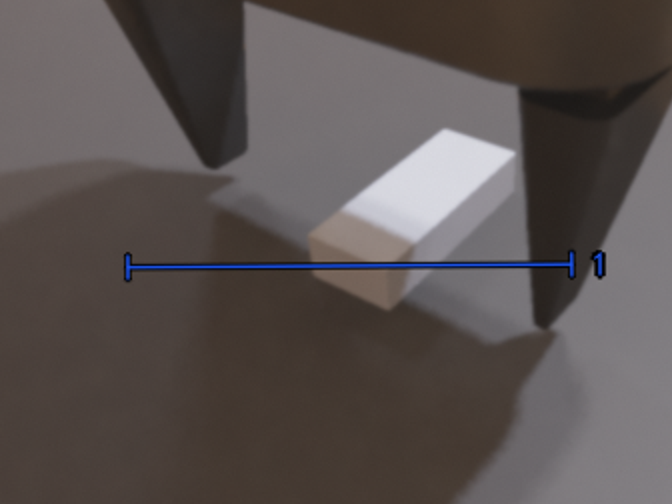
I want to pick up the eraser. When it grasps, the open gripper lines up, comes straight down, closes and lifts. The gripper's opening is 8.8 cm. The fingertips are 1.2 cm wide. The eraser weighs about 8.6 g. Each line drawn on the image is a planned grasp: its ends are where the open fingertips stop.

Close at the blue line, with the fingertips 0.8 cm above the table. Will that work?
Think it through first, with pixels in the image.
Open fingertips: (127, 267) and (571, 264)
Way in: clear.
The fingers overlap it by 0.2 cm from their tips.
They meet a corner or a slope.
That's too steep for friction to hold.
Answer: No.
